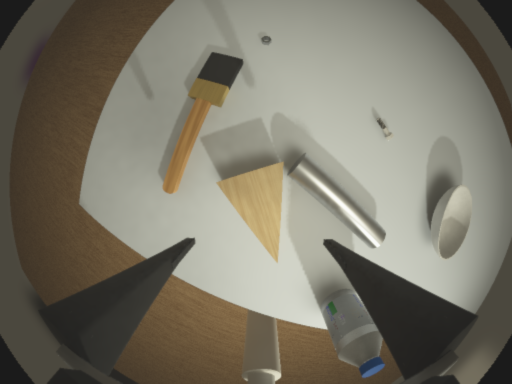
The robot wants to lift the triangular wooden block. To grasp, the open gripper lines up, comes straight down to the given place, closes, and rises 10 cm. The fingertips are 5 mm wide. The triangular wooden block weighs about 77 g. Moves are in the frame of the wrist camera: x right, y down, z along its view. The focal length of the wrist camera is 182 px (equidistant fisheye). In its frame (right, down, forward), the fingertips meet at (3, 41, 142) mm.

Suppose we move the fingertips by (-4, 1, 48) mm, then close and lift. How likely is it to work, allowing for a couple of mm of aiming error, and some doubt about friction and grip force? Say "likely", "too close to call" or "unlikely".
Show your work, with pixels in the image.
Open fingertips: (206, 230) and (304, 231)
Their height above the table: 38 mm
Way in: clear.
Between the pads: nothing. They close 7 mm short of it.
Answer: unlikely
